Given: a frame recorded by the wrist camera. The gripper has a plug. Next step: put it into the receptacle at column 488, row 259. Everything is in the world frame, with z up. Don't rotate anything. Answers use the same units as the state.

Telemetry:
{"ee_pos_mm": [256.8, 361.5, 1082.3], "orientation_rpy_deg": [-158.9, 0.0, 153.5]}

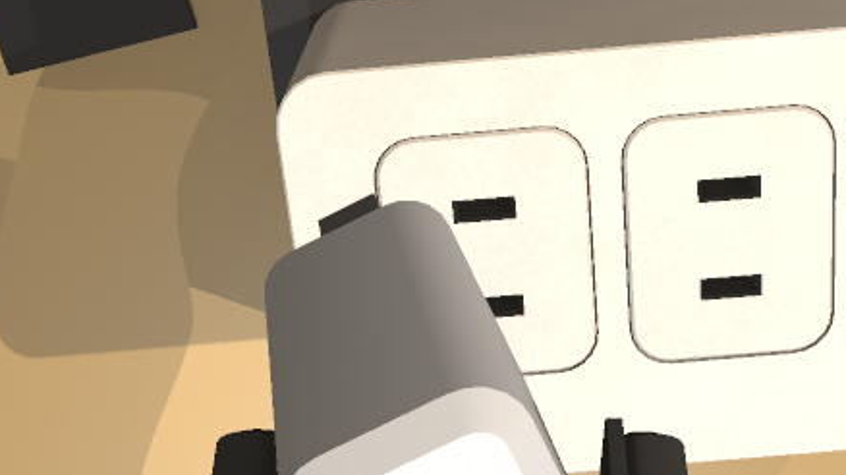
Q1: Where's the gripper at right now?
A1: [256.8, 361.5, 1082.3]
